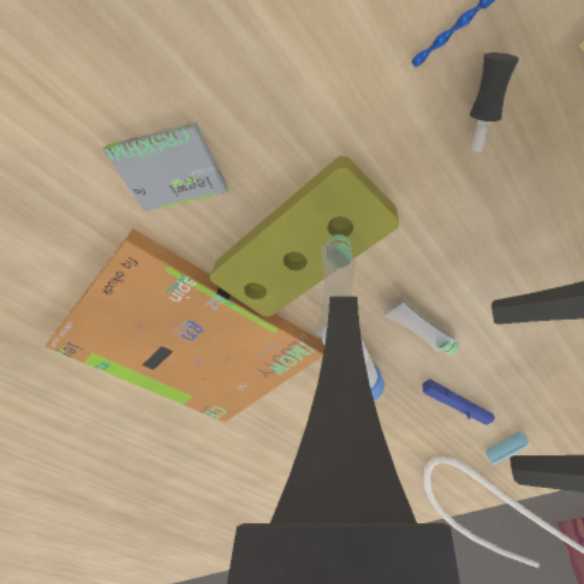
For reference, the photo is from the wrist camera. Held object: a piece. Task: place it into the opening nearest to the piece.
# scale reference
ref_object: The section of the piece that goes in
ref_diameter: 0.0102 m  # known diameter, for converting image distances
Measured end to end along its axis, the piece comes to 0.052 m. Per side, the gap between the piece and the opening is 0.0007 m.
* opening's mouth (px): (340, 227)
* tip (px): (338, 243)
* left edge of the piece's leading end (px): (327, 243)
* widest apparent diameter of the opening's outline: 26 px
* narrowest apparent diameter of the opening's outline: 21 px
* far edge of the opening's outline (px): (340, 238)
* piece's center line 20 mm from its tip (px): (338, 275)
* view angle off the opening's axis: 35 deg
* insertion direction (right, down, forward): [0.00, -0.66, 0.75]
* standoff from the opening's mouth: 11.9 mm
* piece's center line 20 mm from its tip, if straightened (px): (338, 275)
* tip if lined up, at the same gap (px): (340, 243)
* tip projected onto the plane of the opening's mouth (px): (339, 227)
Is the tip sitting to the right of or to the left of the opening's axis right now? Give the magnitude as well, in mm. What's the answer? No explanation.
0.5 mm left
